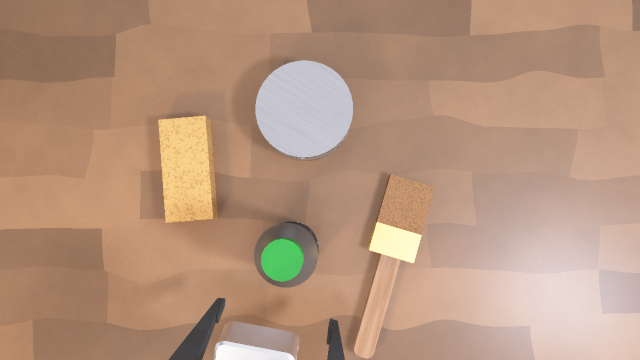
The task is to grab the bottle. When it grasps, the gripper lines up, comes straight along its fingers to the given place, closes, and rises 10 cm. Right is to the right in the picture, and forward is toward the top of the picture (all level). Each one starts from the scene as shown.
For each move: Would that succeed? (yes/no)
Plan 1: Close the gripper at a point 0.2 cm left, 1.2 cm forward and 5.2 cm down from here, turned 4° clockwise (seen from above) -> no
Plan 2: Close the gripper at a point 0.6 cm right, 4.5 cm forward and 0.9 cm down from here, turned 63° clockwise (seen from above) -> yes
